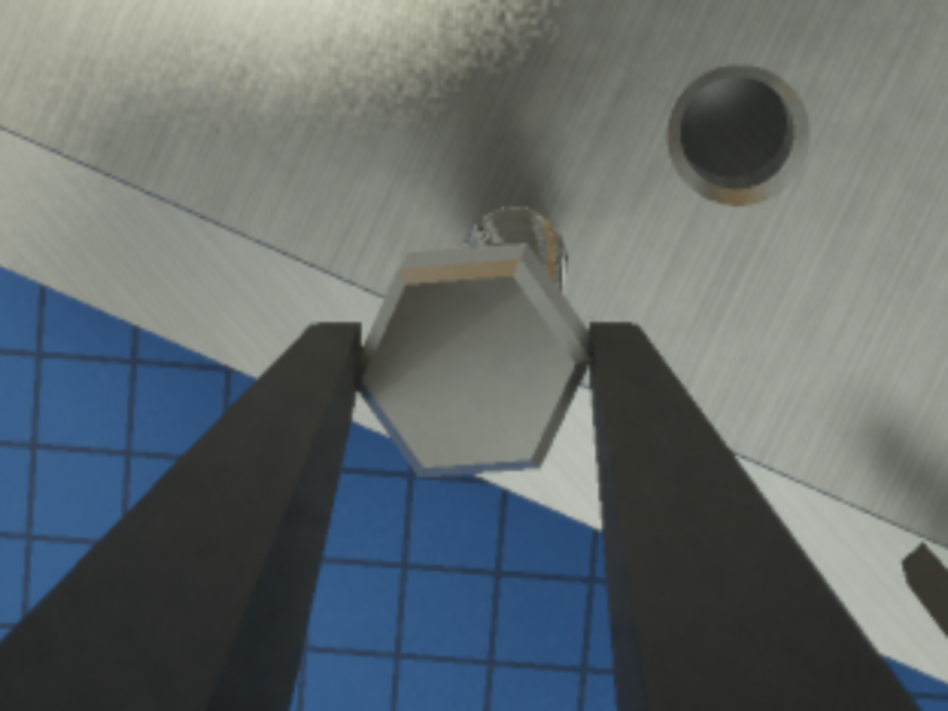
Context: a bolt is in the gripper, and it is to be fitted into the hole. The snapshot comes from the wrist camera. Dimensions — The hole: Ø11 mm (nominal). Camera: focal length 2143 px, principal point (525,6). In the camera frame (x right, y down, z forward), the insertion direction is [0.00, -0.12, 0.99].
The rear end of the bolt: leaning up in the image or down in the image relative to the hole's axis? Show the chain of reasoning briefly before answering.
Tip at (515,257)
30 mm back along its center line: (486,328)
If it were straight, that would be at (513,345)
The difference has a component of 16.5 px up in the image
At about 12.29 px/mm, that's 16.5 / 12.29 = 1.3 mm
Its rear end leans asin(1.3 / 30) = 2° that way, so its tip points down in the image
Answer: Up
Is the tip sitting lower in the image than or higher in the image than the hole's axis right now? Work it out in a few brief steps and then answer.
Tip at (515,257), hole at (738,135)
Gap along the axis ≈ 6.8 mm
Pushed straight in, it lands at (515,241)
Its miss has a component of 105.4 px down in the image
Scale that way ≈ 10.23 px/mm
Offset = 105.4 / 10.23 = 10.3 mm
Answer: Lower
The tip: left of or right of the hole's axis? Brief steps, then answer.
Tip at (515,257), hole at (738,135)
Gap along the axis ≈ 6.8 mm
Pushed straight in, it lands at (515,241)
Its miss has a component of 222.4 px left
Scale that way ≈ 10.4 px/mm
Offset = 222.4 / 10.4 = 21.4 mm
Answer: Left
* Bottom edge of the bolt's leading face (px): (515,308)
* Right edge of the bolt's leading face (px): (566,258)
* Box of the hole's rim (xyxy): [681, 78, 796, 192]
